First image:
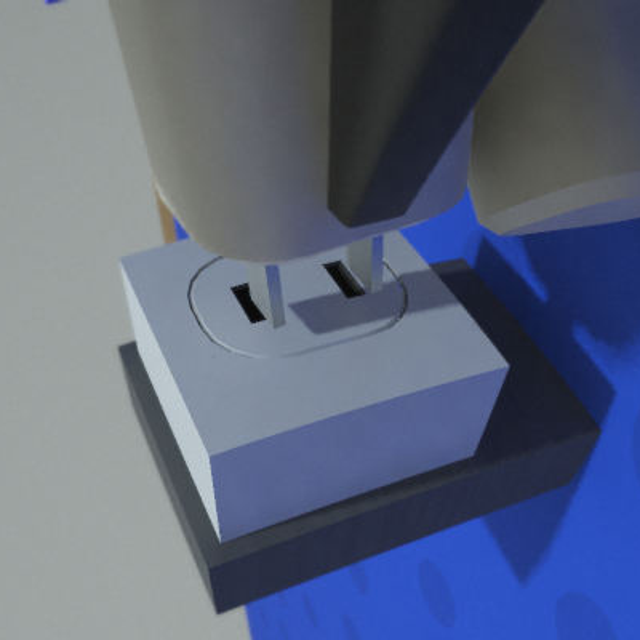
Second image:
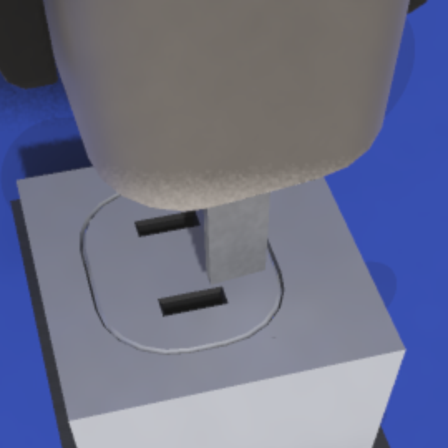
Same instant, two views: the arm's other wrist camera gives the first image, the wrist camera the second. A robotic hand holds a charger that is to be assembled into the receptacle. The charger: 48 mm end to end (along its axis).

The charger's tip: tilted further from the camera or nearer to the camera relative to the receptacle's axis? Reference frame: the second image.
Further

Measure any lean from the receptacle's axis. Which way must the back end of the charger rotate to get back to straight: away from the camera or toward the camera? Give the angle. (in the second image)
Away from the camera, 6°

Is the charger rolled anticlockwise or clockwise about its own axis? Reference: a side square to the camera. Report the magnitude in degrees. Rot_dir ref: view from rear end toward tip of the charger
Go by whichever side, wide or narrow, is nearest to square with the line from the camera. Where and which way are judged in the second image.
17° anticlockwise

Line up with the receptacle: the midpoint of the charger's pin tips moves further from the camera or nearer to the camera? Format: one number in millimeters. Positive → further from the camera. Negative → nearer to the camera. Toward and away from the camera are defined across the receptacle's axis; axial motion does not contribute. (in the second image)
-1

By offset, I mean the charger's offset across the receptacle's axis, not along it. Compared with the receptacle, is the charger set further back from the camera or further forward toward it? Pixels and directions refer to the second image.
Further back

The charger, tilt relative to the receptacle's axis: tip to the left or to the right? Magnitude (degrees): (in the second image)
1° right

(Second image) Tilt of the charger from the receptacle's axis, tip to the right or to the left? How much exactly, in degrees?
1° right

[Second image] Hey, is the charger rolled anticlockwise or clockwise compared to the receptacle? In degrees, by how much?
3° anticlockwise
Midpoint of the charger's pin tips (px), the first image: (317, 295)
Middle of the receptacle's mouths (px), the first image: (298, 289)
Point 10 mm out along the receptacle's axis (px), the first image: (300, 226)
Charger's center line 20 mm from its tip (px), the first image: (305, 152)
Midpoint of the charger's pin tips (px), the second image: (218, 231)
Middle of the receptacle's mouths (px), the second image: (179, 261)
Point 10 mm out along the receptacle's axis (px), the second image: (174, 179)
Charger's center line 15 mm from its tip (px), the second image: (215, 100)
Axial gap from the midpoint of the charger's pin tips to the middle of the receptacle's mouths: 3 mm
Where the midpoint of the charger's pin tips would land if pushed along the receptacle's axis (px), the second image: (218, 251)
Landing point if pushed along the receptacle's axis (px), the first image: (315, 312)

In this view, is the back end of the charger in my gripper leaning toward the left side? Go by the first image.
Yes

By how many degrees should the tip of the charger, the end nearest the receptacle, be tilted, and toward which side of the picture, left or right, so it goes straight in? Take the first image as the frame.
6° to the left
